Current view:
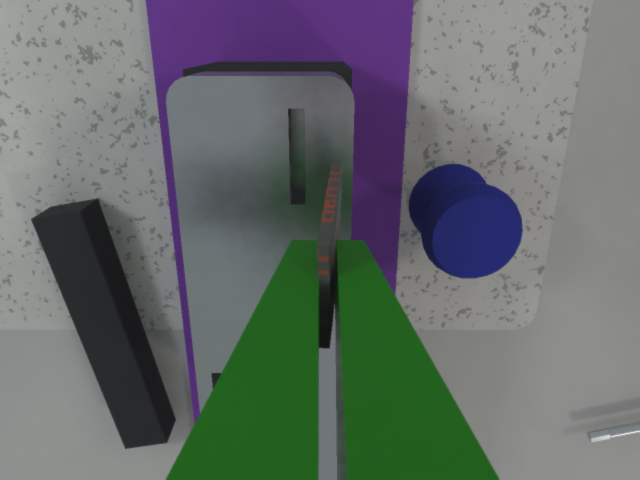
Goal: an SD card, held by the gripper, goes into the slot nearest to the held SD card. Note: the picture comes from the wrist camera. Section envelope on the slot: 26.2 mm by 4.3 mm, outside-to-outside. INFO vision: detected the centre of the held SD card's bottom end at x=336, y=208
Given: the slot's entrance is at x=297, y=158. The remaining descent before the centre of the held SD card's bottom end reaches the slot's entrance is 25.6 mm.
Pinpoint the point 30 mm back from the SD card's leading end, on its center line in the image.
x=324, y=293

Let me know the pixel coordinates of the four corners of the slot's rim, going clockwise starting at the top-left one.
x=288, y=108, x=304, y=108, x=305, y=204, x=290, y=204

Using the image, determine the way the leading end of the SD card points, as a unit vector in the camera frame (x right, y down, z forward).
[0.10, -0.56, 0.82]

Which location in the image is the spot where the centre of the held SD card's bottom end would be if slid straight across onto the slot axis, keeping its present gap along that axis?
x=292, y=183

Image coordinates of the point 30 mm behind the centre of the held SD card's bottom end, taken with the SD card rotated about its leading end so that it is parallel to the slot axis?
x=342, y=262

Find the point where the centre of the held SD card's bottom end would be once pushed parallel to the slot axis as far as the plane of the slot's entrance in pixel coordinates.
x=333, y=179

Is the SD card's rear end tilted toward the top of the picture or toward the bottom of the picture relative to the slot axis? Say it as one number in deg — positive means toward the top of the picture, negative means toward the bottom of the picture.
-12

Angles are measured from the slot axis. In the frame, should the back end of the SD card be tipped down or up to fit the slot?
up

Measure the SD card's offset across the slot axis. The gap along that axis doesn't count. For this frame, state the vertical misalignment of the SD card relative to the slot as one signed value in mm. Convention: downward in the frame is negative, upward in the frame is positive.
-5.9 mm

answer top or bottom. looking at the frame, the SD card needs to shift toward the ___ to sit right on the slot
top

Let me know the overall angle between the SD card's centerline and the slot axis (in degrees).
14°
